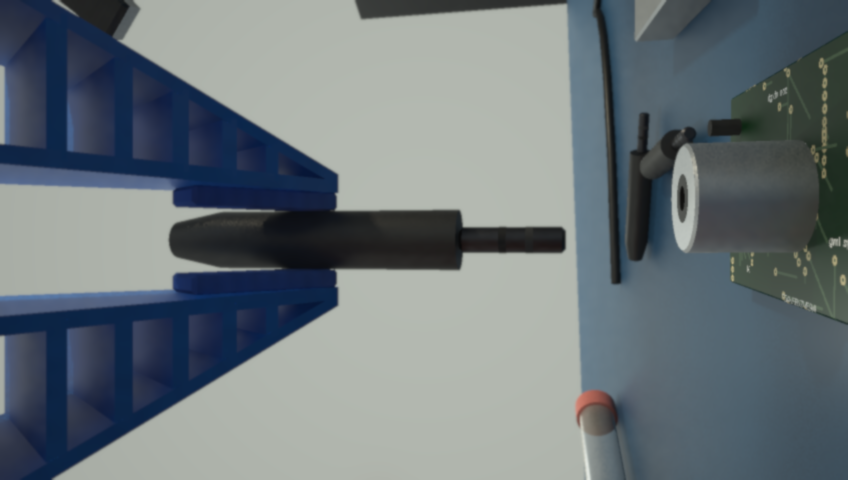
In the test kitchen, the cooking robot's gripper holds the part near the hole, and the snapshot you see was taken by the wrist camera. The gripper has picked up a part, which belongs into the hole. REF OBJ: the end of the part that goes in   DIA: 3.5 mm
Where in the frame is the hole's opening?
[682, 198]
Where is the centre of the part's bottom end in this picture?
[565, 240]
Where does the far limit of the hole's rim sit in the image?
[679, 199]
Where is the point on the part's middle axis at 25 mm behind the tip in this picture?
[380, 240]
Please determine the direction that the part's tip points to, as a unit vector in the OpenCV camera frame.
[0.98, 0.00, -0.19]
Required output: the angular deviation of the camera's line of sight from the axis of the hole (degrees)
78
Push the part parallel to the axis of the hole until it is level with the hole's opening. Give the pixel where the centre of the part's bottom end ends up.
[706, 238]
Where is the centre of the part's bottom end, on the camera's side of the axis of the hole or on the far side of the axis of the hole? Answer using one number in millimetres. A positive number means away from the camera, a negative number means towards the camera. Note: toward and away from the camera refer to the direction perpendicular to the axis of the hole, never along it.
-13.3
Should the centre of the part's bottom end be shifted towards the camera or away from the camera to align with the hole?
Away
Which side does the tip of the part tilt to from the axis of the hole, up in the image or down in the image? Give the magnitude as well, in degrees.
0°
